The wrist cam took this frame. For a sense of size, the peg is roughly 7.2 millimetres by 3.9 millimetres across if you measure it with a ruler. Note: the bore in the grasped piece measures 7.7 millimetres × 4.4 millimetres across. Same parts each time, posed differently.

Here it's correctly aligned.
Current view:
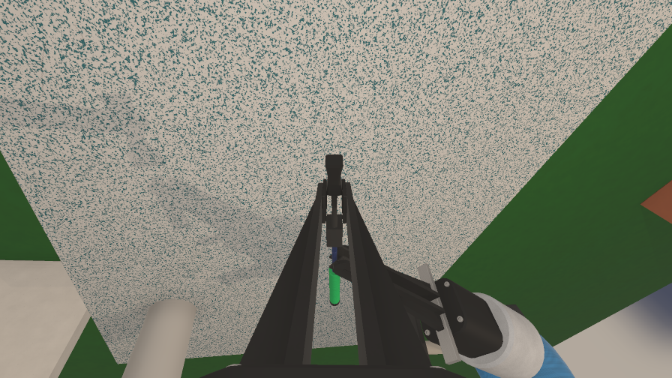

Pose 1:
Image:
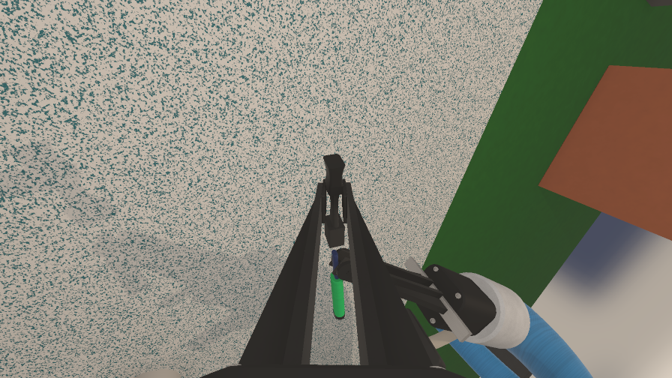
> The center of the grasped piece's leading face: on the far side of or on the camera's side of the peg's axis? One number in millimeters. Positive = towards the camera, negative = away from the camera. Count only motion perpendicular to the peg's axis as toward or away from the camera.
-1.9
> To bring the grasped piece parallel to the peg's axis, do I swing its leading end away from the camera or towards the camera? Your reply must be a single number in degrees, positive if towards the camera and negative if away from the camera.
8
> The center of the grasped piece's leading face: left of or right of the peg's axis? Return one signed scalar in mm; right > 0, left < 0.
0.4
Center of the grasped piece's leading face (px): (334, 239)
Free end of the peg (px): (334, 252)

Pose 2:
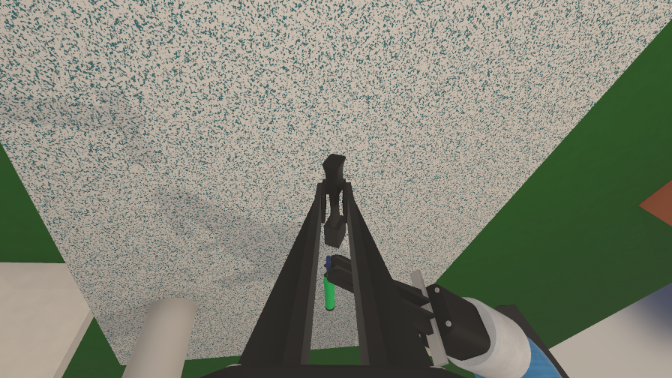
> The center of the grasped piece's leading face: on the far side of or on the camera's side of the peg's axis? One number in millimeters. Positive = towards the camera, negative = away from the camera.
3.2
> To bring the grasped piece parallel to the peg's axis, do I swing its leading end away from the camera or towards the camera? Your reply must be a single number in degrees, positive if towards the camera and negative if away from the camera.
0
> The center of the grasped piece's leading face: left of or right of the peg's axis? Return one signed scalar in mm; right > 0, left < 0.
5.5
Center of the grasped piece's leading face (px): (335, 239)
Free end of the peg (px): (328, 258)

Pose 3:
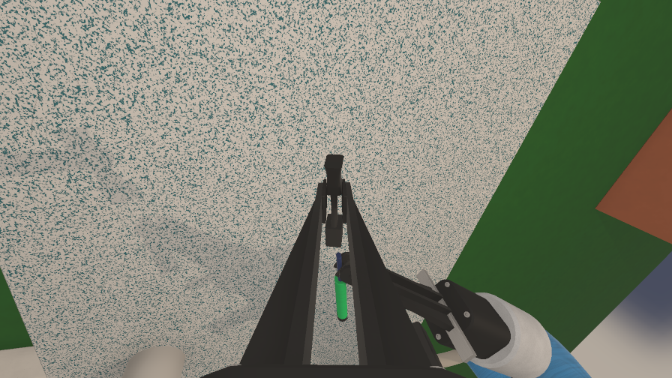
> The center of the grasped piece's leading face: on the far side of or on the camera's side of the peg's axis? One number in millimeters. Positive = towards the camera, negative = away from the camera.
3.2
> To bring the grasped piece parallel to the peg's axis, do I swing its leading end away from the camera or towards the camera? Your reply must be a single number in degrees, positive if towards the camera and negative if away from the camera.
9
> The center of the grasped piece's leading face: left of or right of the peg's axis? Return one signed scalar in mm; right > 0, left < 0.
-2.6
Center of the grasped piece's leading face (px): (334, 239)
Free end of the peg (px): (338, 255)

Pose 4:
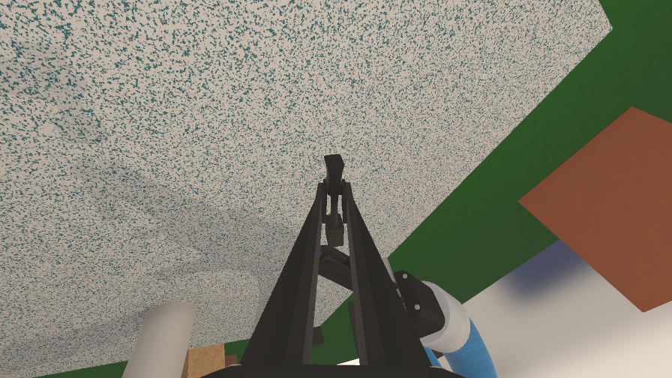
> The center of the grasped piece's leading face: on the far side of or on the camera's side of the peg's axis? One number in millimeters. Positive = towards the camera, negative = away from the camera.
-3.4
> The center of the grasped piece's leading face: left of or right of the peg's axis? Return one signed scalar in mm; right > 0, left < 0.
8.8
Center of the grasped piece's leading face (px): (334, 239)
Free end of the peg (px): (319, 249)

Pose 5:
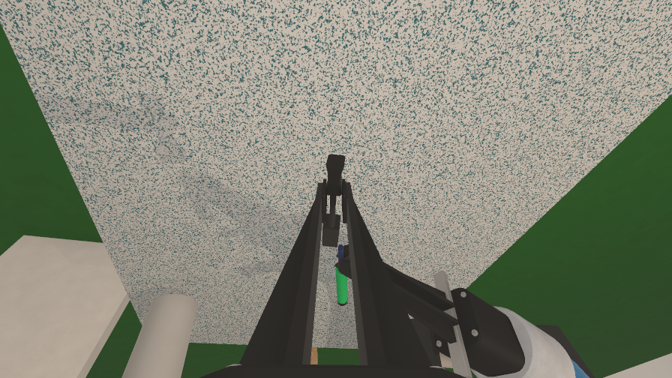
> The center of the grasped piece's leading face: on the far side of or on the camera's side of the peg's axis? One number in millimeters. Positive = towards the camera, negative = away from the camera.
-1.3
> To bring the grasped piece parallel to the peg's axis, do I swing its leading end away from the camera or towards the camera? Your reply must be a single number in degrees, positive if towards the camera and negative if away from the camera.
1
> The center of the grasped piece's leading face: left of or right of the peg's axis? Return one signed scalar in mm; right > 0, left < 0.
-6.9
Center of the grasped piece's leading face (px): (330, 239)
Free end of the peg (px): (340, 247)

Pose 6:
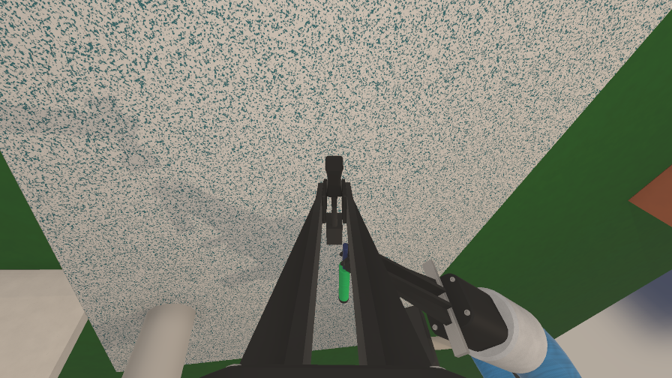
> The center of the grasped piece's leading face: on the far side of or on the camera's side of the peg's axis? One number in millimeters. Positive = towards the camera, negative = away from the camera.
1.7
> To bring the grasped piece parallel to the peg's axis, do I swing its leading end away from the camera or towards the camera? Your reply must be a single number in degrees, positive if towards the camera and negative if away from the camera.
4
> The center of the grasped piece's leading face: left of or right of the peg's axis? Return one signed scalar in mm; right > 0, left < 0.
-8.6
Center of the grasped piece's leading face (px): (334, 237)
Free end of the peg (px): (345, 246)

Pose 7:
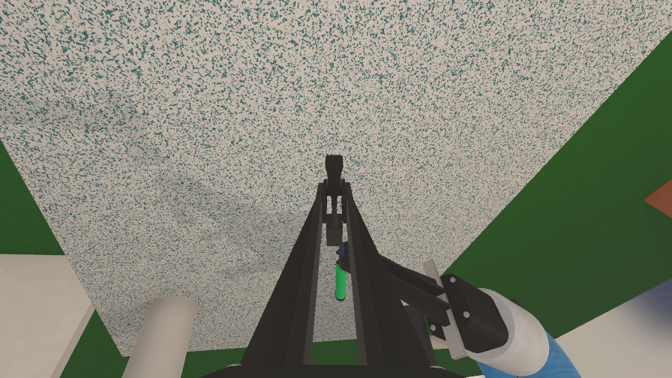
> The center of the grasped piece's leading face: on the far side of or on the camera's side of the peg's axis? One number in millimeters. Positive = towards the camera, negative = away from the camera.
0.4
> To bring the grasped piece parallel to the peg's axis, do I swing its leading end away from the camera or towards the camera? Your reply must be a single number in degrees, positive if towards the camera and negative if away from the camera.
0
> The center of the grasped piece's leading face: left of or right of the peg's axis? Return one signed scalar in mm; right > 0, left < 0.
-5.5
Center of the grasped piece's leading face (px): (334, 238)
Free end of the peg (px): (341, 244)
